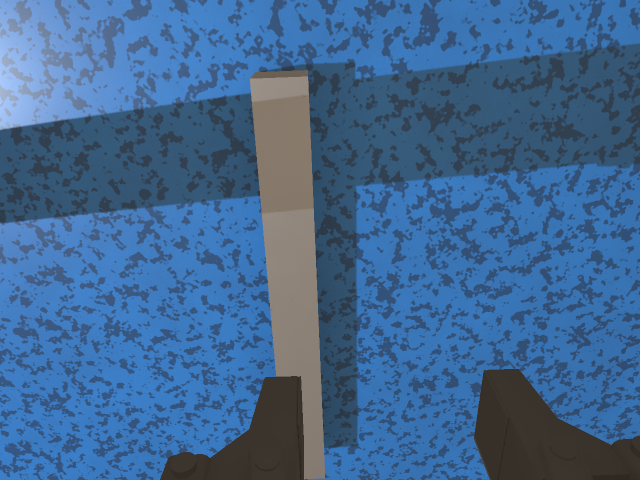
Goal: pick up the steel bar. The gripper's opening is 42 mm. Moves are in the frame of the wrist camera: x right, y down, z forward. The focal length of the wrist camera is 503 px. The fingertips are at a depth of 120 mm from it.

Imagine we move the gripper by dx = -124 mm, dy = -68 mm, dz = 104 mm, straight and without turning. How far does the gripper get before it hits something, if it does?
All the way
